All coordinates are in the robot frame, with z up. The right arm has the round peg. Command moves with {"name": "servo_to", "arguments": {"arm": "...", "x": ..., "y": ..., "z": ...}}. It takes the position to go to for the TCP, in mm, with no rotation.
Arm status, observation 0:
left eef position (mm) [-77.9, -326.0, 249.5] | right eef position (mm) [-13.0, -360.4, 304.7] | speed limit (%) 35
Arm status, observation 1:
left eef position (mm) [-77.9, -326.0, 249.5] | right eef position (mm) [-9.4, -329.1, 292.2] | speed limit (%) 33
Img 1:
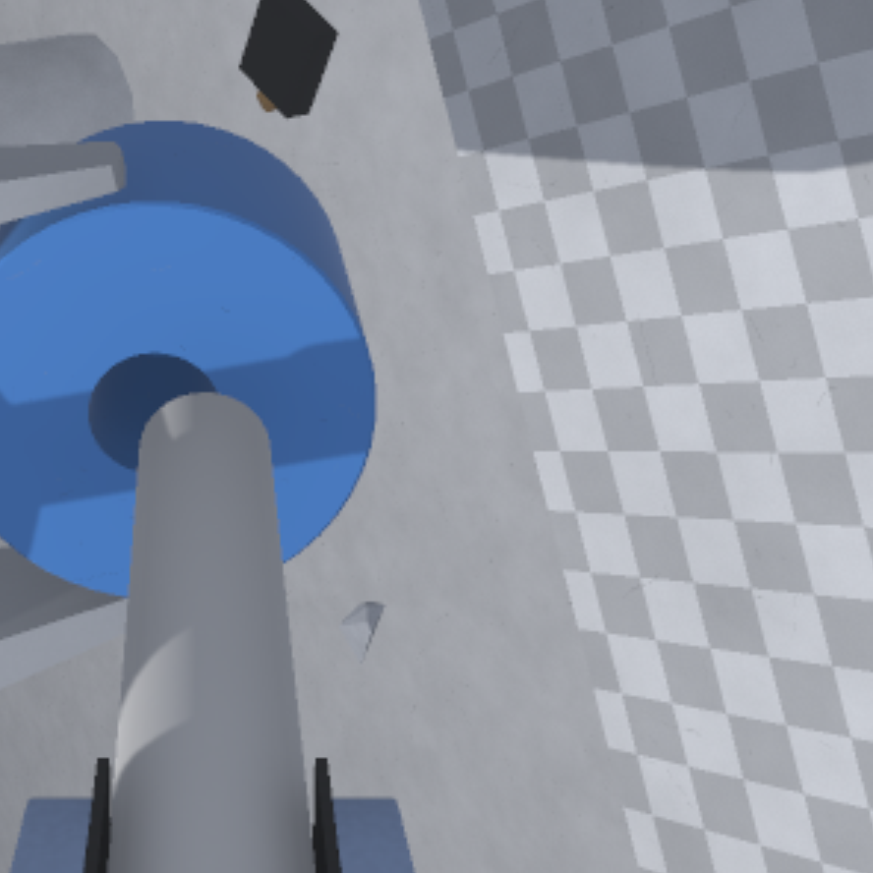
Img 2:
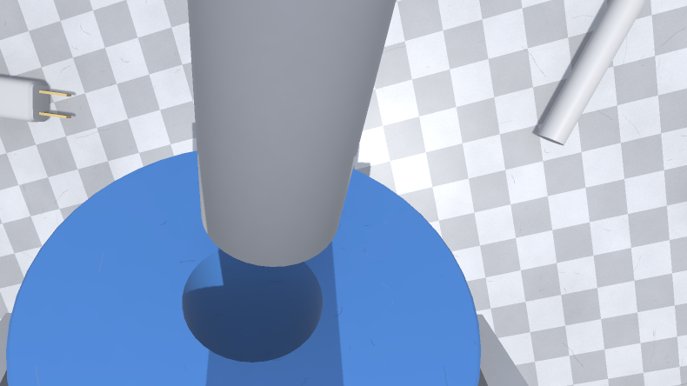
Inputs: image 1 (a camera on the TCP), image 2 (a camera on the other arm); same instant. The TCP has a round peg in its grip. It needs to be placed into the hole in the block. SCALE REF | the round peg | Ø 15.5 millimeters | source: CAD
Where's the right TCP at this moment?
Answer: [-9.4, -329.1, 292.2]
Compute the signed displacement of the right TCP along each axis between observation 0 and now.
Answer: [3.6, 31.3, -12.5]
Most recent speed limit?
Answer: 33%
